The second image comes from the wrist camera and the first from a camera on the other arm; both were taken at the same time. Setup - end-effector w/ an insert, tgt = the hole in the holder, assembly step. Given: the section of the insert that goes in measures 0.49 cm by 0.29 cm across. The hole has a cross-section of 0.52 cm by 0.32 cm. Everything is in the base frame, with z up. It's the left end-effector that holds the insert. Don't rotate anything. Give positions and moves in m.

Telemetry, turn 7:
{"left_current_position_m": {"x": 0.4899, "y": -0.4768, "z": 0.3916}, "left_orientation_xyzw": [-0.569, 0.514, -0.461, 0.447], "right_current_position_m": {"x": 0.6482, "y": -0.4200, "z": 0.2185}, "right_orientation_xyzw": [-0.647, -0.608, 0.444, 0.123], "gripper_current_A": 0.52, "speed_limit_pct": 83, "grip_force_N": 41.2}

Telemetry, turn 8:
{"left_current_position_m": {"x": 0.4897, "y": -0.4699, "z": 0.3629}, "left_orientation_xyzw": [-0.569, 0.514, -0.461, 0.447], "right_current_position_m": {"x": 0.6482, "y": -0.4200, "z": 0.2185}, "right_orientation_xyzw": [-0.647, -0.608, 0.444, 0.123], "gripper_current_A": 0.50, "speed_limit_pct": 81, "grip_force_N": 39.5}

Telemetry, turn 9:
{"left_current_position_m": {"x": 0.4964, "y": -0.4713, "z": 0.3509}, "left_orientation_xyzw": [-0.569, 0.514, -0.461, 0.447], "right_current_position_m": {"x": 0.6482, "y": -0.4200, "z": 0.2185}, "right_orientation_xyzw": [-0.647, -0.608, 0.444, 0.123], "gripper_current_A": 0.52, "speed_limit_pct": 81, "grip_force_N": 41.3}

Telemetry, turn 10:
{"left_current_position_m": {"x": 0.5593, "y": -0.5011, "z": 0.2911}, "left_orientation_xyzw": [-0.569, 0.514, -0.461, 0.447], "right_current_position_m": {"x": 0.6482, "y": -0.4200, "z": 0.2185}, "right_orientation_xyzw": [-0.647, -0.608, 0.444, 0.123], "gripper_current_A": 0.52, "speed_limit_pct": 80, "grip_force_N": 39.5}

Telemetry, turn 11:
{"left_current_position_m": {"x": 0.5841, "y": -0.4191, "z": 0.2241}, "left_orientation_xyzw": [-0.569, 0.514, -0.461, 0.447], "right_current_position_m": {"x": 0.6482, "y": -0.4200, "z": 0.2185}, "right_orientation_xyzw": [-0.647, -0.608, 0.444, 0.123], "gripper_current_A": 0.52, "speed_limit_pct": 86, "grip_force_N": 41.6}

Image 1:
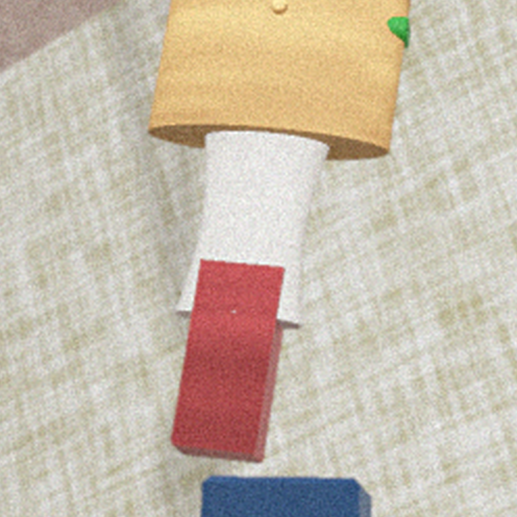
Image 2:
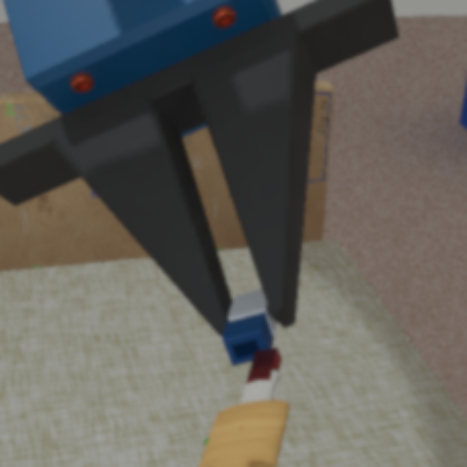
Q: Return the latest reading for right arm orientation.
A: [-0.647, -0.608, 0.444, 0.123]
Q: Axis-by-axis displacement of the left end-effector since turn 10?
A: {"x": 0.0248, "y": 0.0820, "z": -0.0670}
